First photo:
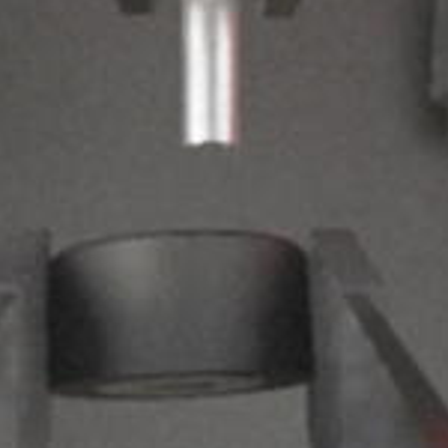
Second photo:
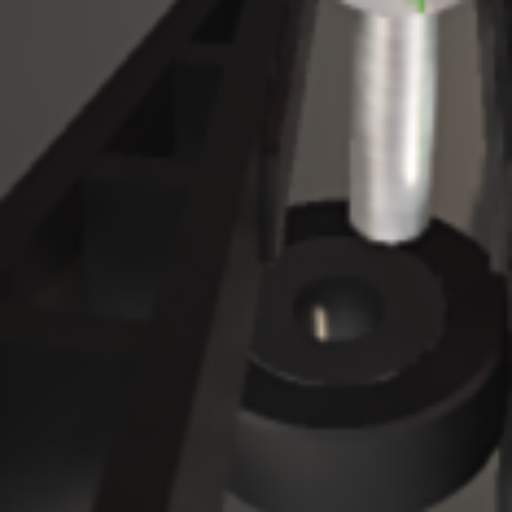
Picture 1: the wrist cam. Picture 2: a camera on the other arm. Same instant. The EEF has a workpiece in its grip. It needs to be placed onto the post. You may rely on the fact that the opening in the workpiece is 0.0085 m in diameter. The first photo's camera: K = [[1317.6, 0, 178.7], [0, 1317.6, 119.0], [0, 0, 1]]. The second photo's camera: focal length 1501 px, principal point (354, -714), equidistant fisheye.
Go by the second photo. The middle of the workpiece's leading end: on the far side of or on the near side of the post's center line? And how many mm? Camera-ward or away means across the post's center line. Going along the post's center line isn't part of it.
far side, 0.4 mm
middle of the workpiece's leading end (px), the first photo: (176, 256)
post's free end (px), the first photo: (210, 148)
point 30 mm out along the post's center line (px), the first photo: (212, 394)
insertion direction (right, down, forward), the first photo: [0.00, -0.96, 0.29]
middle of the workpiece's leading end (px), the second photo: (339, 306)
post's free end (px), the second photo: (390, 214)
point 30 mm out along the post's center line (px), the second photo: (382, 410)
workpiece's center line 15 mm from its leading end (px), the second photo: (345, 399)
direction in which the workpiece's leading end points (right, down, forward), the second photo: [-0.04, -0.98, -0.18]
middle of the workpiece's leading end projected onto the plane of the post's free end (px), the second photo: (340, 210)
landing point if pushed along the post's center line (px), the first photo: (176, 148)
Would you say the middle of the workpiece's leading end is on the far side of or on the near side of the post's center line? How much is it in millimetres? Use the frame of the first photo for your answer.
far side, 0.1 mm
